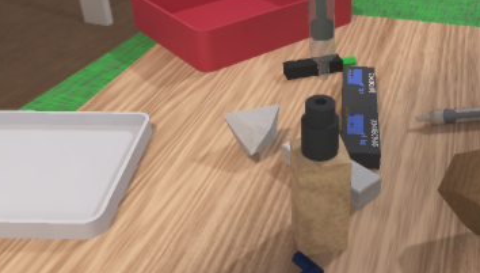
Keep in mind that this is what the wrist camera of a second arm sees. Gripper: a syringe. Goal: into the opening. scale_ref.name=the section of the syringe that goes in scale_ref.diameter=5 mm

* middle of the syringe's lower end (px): (323, 78)
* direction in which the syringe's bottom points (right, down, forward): [0.06, 0.83, 0.56]
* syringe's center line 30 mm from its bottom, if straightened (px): (324, 15)
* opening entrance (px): (320, 101)
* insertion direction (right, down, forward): [0.01, 0.84, 0.55]
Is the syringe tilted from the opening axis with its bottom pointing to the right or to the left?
right
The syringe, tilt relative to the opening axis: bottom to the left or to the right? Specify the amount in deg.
right, 3°
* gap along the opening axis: 10.8 mm
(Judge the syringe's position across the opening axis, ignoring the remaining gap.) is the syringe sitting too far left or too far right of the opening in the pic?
too far right
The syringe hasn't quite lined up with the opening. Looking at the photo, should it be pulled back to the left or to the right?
It should be pulled back to the left.
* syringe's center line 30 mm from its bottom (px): (321, 15)
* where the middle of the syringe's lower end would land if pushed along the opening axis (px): (323, 99)
